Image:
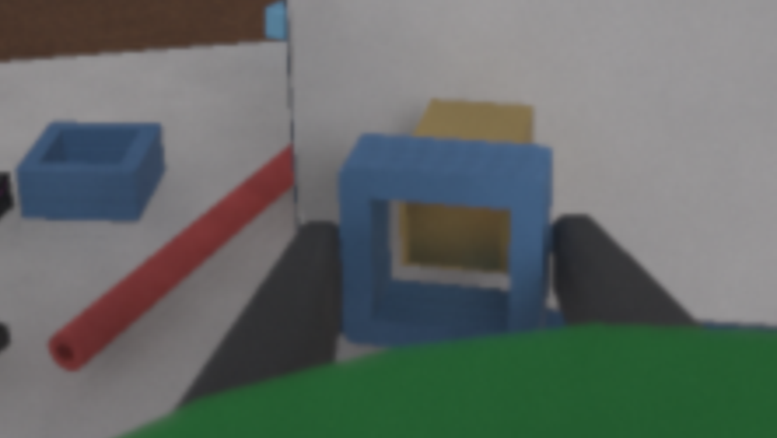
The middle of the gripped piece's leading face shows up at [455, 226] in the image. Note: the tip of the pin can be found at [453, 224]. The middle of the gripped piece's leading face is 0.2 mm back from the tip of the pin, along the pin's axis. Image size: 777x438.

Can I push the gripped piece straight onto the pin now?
Yes. It's lined up and straight, so push it straight on.
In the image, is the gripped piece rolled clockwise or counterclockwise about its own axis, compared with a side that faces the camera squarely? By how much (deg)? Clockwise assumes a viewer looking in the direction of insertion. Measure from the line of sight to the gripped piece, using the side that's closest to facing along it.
Counterclockwise, 18 degrees
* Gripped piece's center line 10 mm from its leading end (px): [441, 262]
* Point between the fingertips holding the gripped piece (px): [447, 257]
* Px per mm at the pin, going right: 7.5
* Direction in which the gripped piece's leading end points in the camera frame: [0.22, -0.38, 0.90]
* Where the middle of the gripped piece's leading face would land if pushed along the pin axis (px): [455, 226]
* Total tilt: 0 degrees
